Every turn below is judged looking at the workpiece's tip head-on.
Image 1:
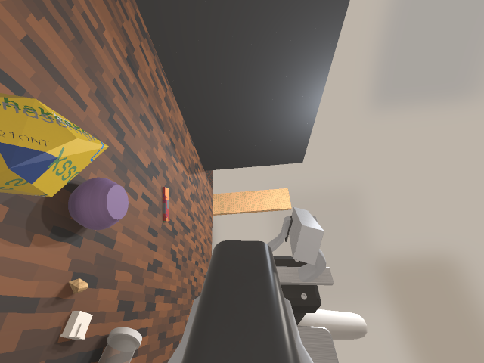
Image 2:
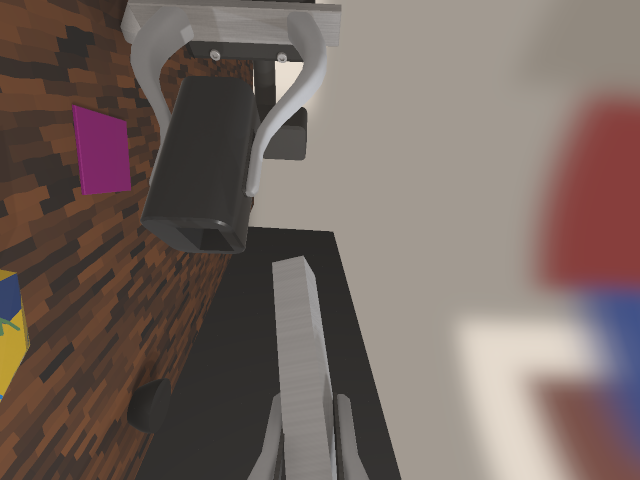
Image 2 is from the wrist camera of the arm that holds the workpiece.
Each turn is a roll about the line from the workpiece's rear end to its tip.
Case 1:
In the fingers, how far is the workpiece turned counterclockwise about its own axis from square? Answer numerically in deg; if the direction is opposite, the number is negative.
-13
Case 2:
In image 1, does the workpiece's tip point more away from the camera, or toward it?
Toward
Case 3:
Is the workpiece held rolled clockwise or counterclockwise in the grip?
Clockwise
